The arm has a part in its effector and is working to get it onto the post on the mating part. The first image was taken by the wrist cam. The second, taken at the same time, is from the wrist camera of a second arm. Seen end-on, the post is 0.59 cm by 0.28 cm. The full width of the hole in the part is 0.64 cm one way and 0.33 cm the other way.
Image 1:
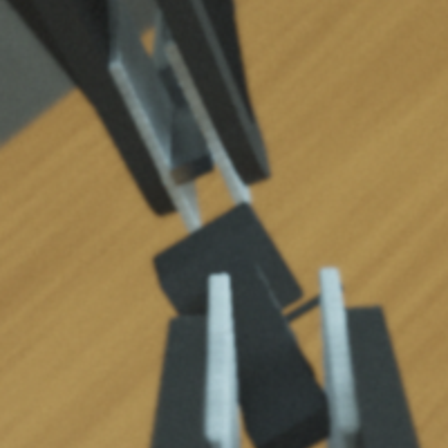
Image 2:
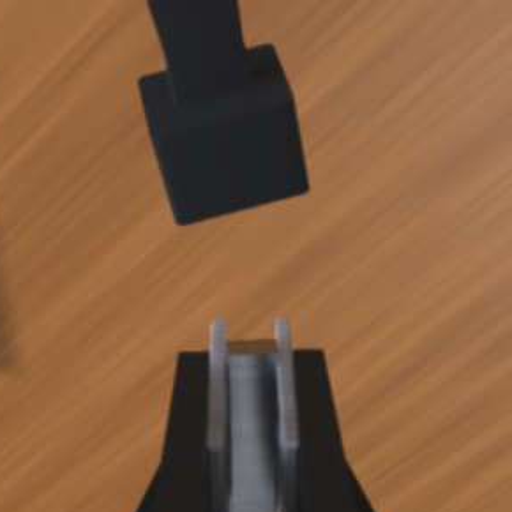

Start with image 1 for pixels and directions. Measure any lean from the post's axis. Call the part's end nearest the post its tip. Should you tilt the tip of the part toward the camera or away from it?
toward
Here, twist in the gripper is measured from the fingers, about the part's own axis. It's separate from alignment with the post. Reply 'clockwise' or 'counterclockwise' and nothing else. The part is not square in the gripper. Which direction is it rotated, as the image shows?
counterclockwise
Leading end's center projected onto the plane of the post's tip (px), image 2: [237, 315]
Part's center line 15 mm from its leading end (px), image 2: [205, 56]
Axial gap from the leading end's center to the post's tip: 18 mm
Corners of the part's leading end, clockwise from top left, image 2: [162, 167], [289, 134], [312, 194], [176, 229]
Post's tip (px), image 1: [192, 170]
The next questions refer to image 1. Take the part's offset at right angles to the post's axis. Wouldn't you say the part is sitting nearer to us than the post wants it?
No
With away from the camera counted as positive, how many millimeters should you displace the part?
-5 mm
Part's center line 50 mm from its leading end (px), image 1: [282, 404]
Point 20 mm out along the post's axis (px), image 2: [251, 188]
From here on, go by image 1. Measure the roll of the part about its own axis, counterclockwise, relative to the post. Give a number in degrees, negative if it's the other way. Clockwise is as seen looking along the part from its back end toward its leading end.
6
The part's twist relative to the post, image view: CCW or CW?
CCW
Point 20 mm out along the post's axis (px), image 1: [190, 235]
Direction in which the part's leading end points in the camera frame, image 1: [-0.18, -0.34, 0.92]
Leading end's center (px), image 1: [221, 264]
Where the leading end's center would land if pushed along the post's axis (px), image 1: [220, 206]
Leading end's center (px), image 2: [235, 180]
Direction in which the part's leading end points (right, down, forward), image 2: [0.17, 0.65, 0.74]
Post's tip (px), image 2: [252, 346]
